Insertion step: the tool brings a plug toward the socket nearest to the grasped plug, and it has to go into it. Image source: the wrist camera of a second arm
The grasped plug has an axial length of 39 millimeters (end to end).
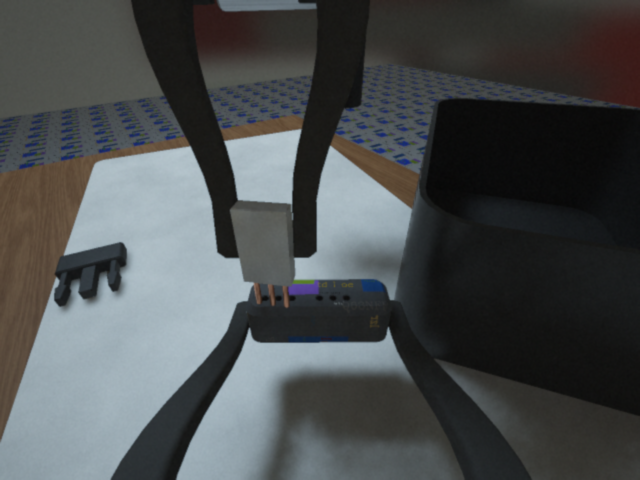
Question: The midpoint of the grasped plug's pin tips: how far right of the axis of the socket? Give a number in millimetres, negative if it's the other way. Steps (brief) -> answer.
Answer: Tip at (273, 303), socket at (278, 297)
Gap along the axis ≈ 2.1 mm
Pushed straight in, it lands at (273, 307)
Its miss has a component of 6.1 px left
Scale that way ≈ 2.75 px/mm
Offset = 6.1 / 2.75 = 2.2 mm
Answer: -2.2
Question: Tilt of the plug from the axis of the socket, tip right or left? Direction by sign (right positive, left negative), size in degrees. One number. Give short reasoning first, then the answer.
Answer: Tip at (273, 303)
30 mm back along its center line: (264, 232)
If it were straight, that would be at (264, 232)
The difference has a component of 0.0 px right
At about 3.36 px/mm, that's 0.0 / 3.36 = 0.0 mm
Its tail end leans asin(0.0 / 30) = 0° that way
Answer: 0
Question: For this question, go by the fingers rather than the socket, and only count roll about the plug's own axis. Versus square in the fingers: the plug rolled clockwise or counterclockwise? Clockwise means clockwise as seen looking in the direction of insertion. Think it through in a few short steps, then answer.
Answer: Across its tip, its midline runs from (257, 301) to (289, 305)
Square in the fingers, that would run from (256, 303) to (289, 303)
So it's rolled about 10° clockwise
Answer: clockwise
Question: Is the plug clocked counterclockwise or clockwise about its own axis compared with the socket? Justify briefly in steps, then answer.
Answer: Across its tip, its midline runs from (257, 301) to (289, 305)
Matched to the socket, that would run from (256, 303) to (289, 303)
So it's rolled about 10° clockwise
Answer: clockwise
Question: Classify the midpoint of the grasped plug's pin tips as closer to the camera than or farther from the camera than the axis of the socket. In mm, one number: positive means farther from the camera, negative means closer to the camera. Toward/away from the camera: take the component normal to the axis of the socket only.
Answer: -4.7
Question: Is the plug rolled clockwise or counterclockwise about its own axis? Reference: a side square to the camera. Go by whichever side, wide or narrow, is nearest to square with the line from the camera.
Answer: clockwise
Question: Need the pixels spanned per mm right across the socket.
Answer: 2.7
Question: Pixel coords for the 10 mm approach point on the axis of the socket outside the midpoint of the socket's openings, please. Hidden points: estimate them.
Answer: (276, 277)
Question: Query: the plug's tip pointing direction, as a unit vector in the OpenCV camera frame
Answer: [0.01, 0.82, 0.57]
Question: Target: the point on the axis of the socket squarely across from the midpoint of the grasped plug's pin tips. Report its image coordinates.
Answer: (278, 293)
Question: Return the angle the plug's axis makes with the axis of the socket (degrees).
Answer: 0
